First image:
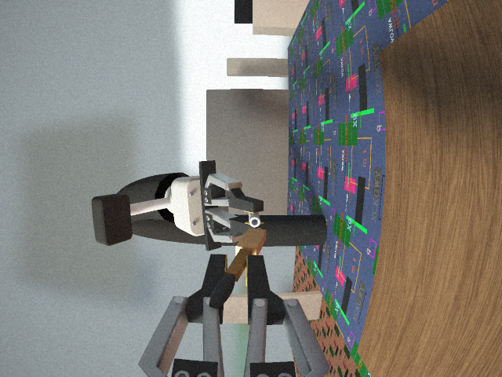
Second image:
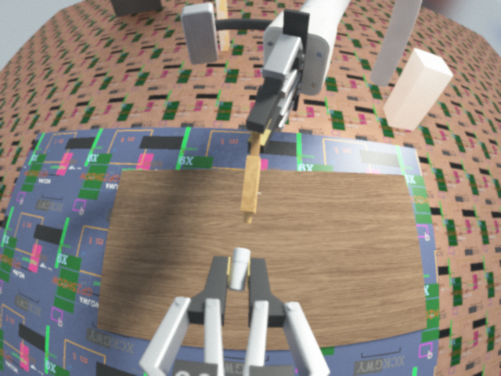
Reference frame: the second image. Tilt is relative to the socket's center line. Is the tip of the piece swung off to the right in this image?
Yes.

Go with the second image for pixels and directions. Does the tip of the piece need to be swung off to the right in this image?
No.

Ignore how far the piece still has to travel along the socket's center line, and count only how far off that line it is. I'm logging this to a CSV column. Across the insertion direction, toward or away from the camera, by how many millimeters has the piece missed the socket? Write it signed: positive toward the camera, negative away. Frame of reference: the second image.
-2.7

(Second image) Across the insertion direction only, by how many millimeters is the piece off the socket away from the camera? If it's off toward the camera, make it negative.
+2.7 mm

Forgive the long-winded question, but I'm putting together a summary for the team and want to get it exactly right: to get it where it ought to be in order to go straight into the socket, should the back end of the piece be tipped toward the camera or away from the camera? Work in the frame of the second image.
Away

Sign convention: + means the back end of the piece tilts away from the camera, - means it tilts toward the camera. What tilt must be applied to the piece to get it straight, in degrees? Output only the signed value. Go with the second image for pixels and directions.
+15.6
